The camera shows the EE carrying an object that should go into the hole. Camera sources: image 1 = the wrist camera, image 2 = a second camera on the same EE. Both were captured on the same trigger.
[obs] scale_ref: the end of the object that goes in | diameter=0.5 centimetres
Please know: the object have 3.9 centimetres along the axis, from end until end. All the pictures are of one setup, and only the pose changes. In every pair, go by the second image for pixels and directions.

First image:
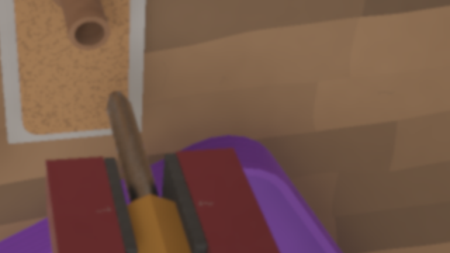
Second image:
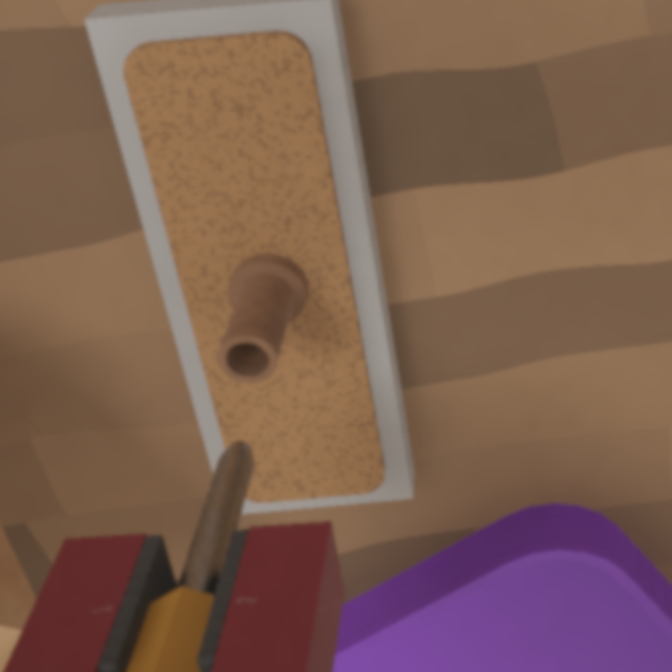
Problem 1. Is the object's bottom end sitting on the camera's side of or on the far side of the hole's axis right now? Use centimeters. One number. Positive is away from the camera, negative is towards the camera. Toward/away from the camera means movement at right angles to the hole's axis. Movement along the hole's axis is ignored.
0.1
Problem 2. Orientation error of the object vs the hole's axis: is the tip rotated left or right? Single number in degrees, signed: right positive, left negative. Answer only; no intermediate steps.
0.8
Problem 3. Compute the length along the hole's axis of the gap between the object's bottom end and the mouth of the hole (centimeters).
1.8

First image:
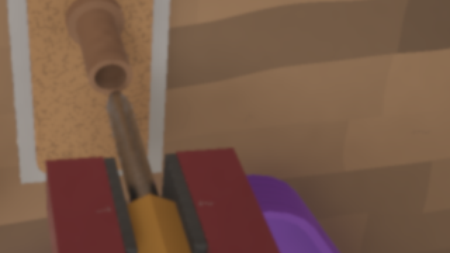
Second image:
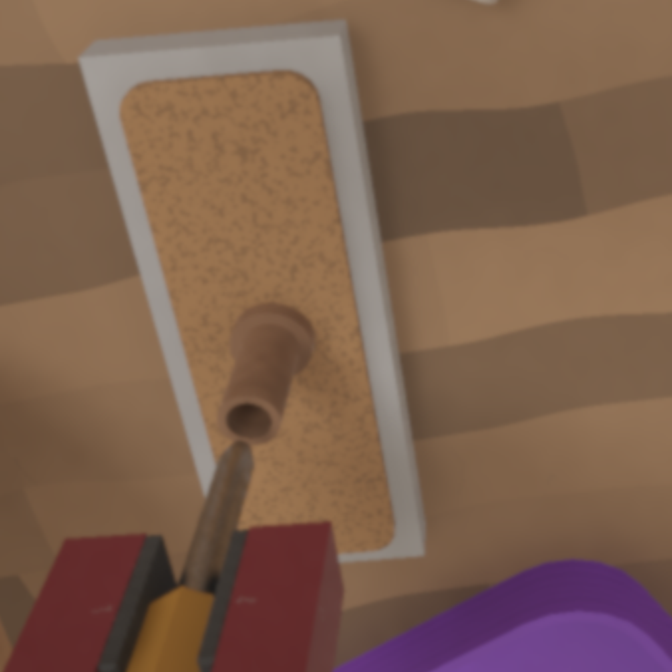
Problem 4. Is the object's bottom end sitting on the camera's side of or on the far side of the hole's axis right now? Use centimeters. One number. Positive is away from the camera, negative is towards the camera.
0.0
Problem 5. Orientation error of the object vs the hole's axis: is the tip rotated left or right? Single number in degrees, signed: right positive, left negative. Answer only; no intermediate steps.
0.0
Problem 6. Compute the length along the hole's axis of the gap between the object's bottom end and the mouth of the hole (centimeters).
0.6
